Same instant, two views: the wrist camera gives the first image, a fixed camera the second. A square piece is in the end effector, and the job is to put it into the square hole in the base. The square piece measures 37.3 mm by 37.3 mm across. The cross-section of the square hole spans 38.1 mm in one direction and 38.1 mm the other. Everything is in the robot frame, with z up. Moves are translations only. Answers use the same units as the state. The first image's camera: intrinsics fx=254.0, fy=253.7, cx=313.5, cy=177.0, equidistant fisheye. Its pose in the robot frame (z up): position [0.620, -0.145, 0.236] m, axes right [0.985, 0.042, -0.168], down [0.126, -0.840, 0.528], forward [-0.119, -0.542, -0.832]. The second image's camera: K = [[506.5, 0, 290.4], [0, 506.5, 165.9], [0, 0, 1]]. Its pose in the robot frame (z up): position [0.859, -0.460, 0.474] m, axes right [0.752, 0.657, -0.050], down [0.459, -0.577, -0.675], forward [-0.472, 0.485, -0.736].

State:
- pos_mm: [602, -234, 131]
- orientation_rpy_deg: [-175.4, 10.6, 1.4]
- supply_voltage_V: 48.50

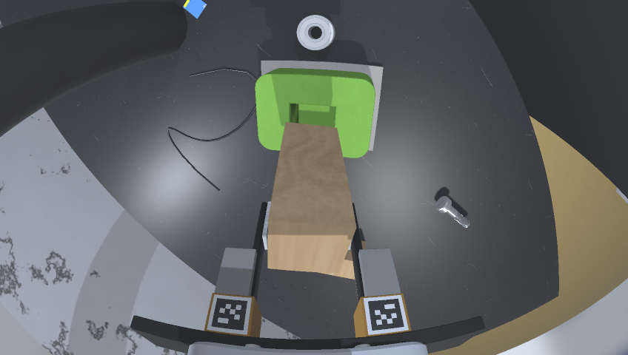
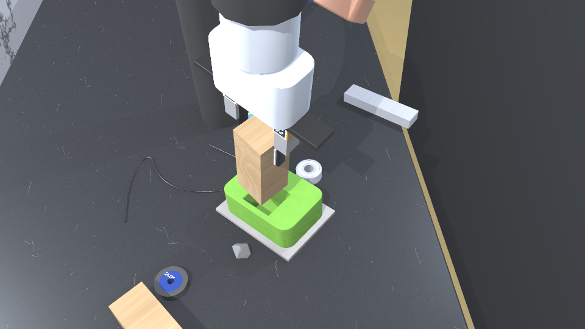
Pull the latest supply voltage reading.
48.50 V
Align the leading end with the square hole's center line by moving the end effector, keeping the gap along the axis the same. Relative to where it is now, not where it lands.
[-2, 6, 0]
